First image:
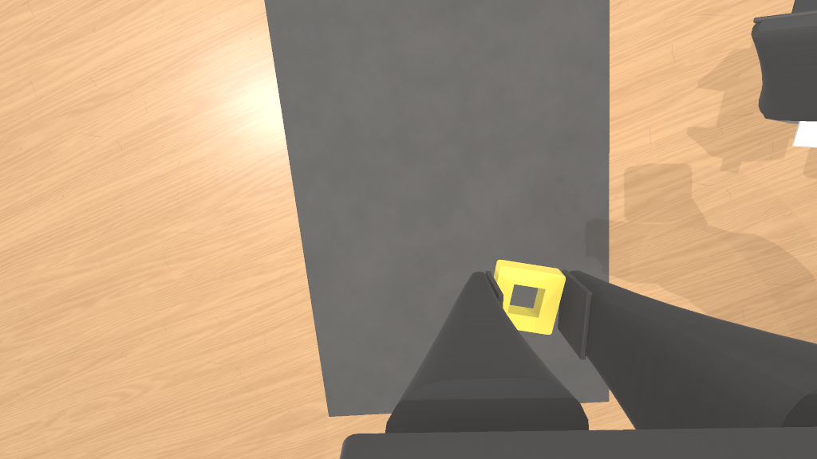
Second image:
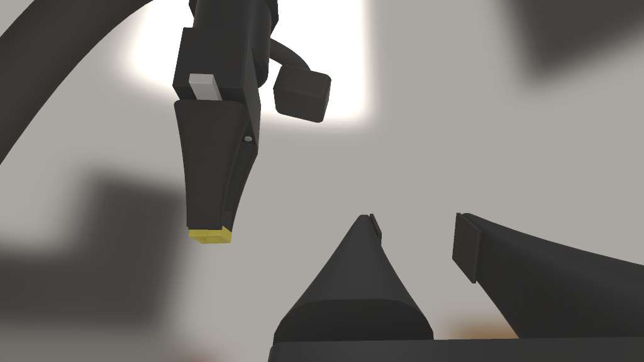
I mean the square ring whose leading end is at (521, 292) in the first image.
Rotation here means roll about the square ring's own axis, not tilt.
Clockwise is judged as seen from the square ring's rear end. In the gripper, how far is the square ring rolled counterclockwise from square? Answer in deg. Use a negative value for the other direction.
-9.2
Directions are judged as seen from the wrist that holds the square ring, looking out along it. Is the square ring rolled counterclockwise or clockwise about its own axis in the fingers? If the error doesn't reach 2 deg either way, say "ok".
Clockwise
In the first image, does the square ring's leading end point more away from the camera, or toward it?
Away
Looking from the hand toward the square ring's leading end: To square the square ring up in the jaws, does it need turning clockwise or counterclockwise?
Counterclockwise
